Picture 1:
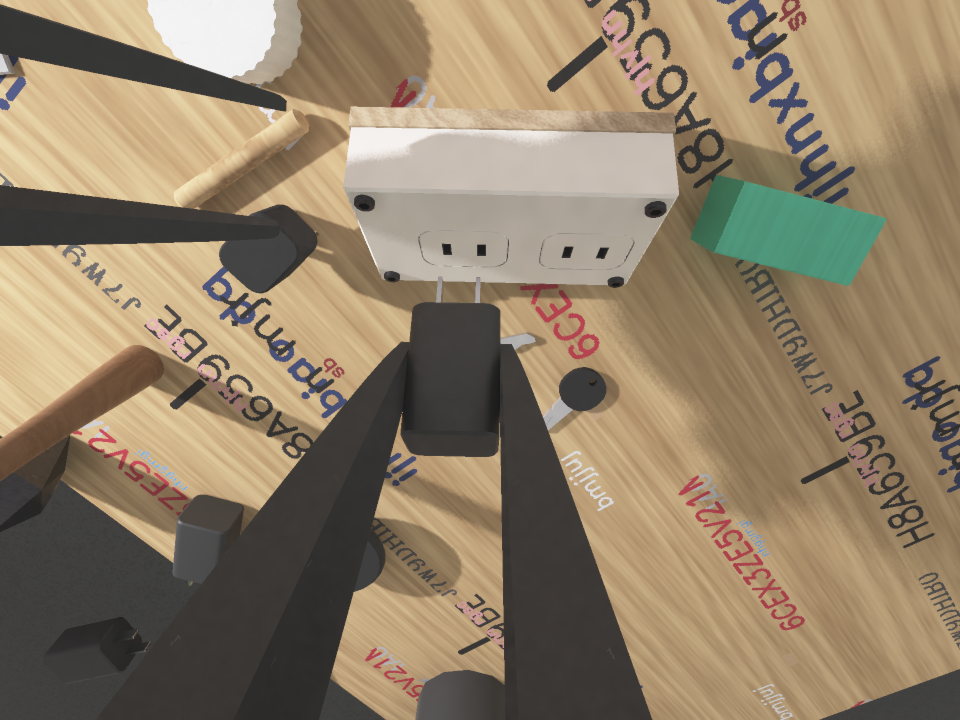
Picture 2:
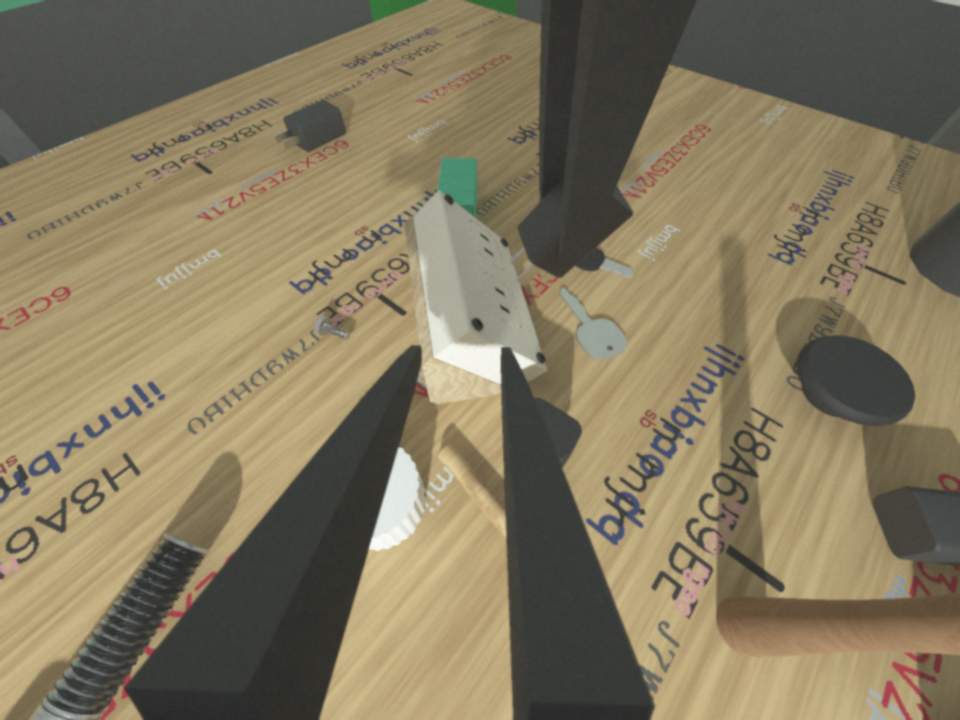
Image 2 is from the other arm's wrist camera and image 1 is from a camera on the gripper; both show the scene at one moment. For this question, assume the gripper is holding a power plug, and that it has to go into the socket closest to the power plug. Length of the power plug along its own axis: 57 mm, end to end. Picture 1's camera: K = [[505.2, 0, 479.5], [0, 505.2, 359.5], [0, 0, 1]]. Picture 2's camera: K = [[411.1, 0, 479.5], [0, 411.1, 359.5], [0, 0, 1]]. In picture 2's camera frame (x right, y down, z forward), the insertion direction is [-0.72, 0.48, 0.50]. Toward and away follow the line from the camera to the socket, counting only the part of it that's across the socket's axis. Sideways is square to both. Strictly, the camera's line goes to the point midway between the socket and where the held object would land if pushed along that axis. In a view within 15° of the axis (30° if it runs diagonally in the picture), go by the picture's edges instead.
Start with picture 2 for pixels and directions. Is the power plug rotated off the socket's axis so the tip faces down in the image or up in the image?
Down

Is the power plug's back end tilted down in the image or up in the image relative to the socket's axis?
Up

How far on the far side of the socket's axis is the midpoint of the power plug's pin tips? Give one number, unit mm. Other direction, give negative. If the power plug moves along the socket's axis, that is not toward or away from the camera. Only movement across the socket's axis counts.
-7

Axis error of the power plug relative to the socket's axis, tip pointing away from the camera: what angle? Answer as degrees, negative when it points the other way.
+5.4

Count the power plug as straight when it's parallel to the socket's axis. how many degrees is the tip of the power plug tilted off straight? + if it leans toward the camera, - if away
-5.4°
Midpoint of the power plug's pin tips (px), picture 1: (459, 281)
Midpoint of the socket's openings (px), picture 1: (464, 249)
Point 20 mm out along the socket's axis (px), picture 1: (461, 299)
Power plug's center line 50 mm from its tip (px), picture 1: (452, 422)
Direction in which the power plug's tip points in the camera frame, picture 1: [0.03, -0.90, 0.44]
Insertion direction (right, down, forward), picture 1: [0.03, -0.95, 0.31]
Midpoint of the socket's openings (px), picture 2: (502, 300)
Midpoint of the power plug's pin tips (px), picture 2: (517, 273)
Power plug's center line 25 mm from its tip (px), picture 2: (553, 238)
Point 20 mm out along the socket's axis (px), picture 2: (531, 278)
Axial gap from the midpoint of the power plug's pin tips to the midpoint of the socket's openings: 18 mm
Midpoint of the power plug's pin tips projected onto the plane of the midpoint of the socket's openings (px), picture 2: (491, 293)
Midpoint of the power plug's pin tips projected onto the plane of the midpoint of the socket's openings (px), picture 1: (461, 235)
